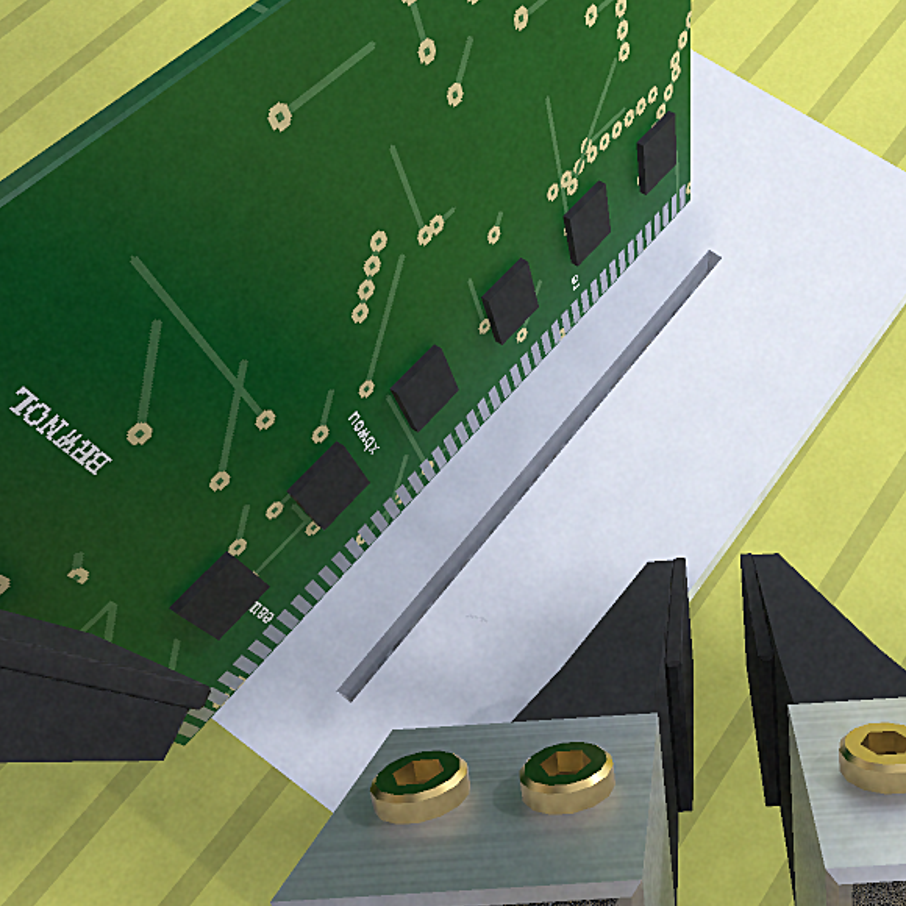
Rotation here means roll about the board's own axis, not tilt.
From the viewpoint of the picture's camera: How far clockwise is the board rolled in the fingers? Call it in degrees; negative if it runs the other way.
15

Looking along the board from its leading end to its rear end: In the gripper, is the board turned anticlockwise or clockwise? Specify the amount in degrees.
anticlockwise, 15°
